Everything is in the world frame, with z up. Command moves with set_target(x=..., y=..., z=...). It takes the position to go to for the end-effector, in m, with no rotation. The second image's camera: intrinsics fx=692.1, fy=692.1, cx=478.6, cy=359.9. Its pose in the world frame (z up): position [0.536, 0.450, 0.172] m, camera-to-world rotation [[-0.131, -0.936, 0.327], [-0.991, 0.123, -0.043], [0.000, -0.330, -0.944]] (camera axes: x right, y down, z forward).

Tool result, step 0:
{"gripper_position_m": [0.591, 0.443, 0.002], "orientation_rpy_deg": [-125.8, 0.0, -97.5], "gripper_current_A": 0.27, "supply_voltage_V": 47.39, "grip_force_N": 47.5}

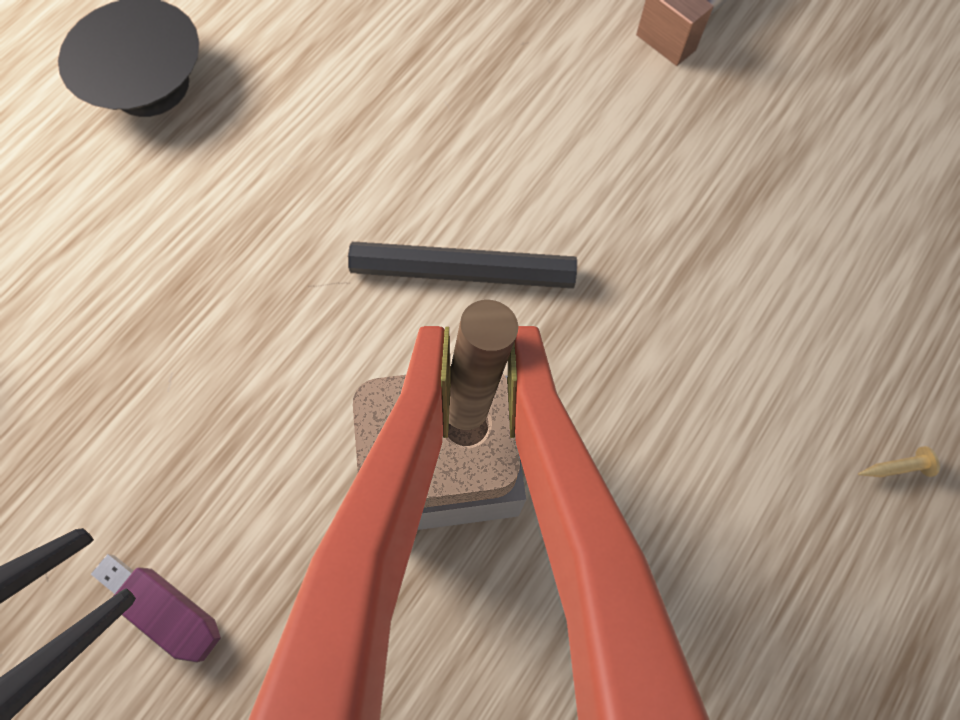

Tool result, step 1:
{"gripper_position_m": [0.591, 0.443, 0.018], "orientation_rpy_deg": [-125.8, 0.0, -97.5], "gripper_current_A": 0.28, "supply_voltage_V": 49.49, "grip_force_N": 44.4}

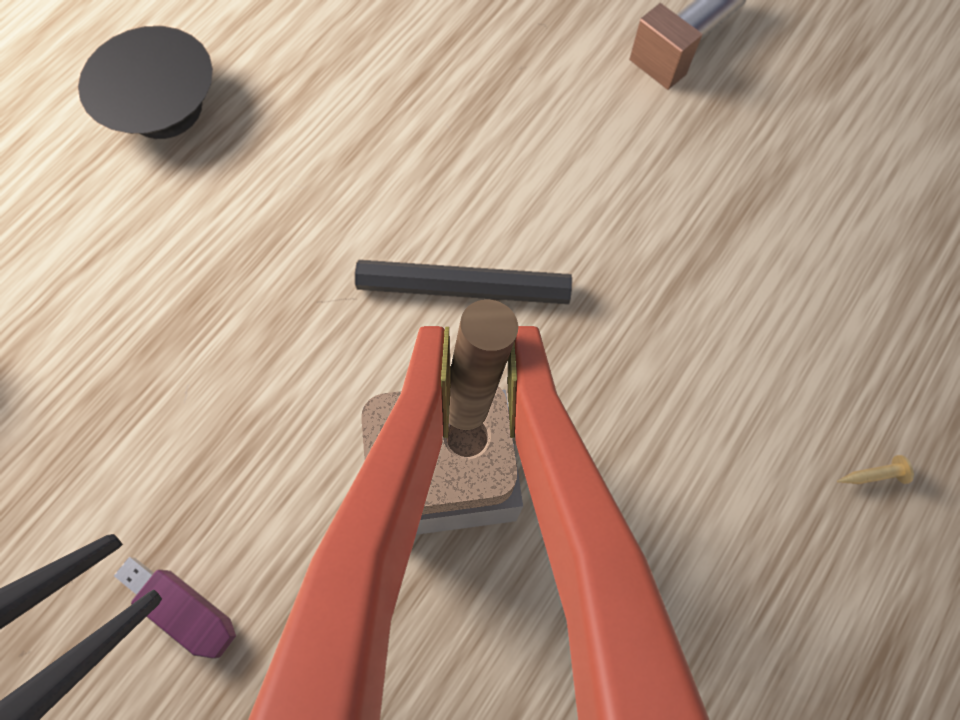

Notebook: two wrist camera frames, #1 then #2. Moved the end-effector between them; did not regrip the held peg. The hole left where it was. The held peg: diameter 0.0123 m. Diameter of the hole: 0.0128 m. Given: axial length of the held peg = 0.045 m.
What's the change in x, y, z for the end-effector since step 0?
[0.000, 0.000, 0.016]

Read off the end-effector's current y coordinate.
0.443

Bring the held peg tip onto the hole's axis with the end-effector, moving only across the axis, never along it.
set_target(x=0.590, y=0.443, z=0.018)

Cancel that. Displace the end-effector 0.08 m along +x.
set_target(x=0.671, y=0.443, z=0.018)
